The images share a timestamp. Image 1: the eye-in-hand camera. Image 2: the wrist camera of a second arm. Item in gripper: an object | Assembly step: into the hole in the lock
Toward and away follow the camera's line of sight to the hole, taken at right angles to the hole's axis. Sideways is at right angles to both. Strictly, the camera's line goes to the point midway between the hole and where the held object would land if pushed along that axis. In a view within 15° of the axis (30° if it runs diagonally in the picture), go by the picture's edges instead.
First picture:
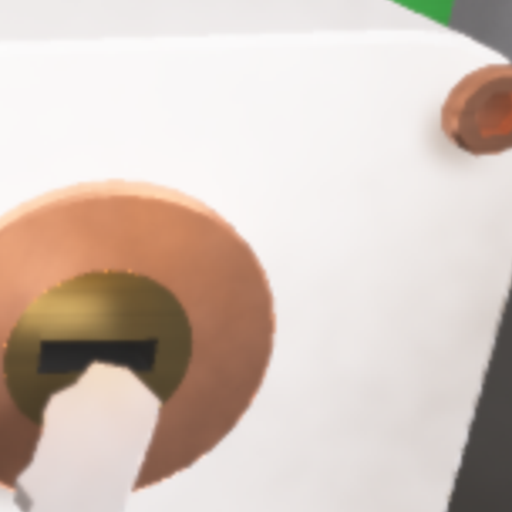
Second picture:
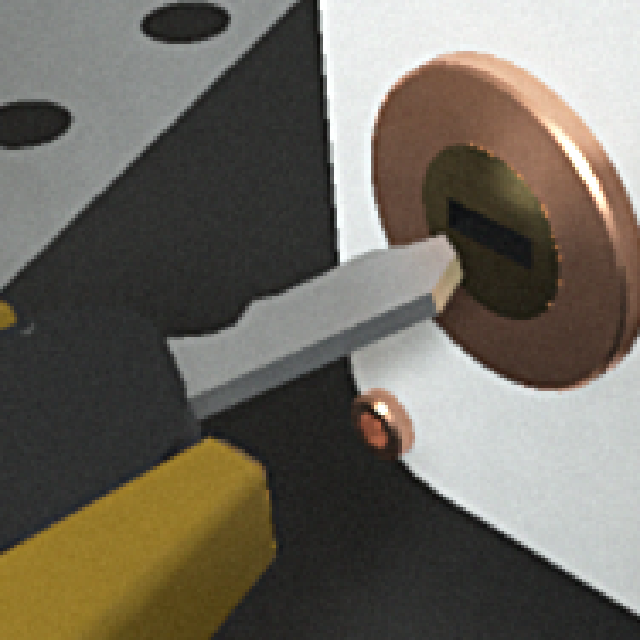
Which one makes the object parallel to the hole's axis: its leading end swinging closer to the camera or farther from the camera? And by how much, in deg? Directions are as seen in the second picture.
Farther, 28 degrees
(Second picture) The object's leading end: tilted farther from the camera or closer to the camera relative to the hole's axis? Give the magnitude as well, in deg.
Closer, 28 degrees
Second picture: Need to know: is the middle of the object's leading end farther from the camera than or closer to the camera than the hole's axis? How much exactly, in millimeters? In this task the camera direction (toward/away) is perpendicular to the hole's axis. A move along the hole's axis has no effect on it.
0.0 mm
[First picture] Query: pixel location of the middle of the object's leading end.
(109, 377)
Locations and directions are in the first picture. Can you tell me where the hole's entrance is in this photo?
(97, 356)
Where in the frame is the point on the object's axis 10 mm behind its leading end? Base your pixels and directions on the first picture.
(76, 459)
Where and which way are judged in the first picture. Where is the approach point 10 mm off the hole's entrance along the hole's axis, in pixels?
(131, 413)
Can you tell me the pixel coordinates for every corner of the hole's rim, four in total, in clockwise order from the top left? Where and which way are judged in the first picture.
(41, 340), (158, 338), (152, 371), (37, 373)
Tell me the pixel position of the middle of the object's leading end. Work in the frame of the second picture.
(453, 255)
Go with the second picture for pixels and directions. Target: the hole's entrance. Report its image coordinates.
(490, 233)
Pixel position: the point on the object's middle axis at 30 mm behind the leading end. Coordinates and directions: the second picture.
(73, 421)
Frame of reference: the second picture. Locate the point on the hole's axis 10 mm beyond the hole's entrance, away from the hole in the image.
(392, 290)
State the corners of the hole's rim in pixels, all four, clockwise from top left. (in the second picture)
(447, 196), (532, 239), (533, 271), (448, 227)
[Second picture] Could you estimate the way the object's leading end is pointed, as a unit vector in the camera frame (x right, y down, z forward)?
[0.91, -0.40, 0.11]
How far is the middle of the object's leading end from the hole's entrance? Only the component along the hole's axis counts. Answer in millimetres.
3.8 mm
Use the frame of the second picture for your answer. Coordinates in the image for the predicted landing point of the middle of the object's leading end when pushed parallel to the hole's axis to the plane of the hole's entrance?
(489, 233)
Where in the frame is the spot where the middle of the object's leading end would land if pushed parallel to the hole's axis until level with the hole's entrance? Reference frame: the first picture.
(96, 356)
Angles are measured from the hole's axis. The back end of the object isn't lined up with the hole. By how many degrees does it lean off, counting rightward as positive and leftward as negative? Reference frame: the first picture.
-29°
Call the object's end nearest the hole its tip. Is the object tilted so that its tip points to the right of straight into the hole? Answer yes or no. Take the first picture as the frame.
yes
